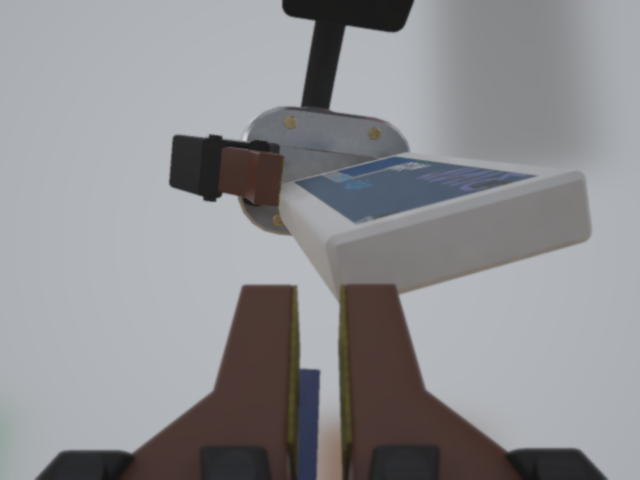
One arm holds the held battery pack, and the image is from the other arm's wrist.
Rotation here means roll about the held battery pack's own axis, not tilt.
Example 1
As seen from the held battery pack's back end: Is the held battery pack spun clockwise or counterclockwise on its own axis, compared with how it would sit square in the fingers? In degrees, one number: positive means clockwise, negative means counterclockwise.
20
